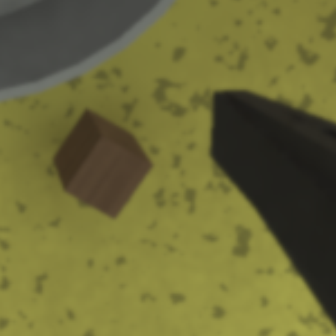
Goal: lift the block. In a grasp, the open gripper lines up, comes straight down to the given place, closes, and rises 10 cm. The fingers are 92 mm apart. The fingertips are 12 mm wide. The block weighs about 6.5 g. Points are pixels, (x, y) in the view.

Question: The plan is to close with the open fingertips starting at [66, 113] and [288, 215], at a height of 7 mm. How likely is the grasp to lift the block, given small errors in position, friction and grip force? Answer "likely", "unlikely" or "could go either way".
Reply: could go either way
